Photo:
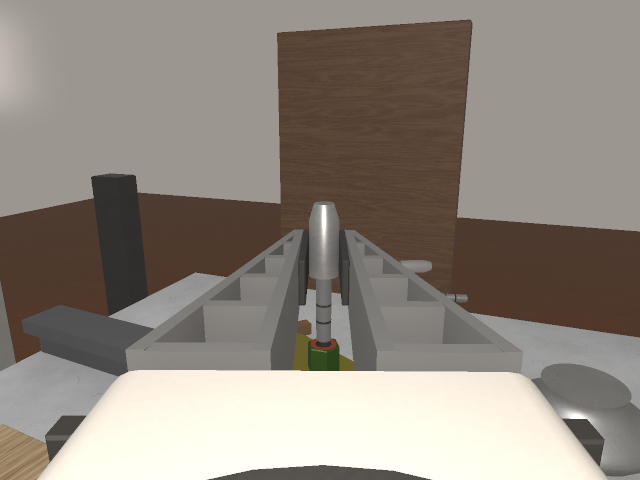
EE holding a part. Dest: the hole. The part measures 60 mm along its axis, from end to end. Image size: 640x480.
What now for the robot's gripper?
It's lined up and straight, so push it straight in.

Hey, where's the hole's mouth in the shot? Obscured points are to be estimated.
(323, 343)

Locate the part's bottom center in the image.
(323, 340)

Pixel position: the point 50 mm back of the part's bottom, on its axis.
(324, 227)

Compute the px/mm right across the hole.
2.3

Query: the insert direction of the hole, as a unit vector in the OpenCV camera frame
[0.00, 0.96, 0.26]

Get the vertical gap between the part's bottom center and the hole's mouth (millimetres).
1.4 mm

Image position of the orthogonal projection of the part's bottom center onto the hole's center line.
(323, 340)

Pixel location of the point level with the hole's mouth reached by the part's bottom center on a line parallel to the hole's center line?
(323, 343)
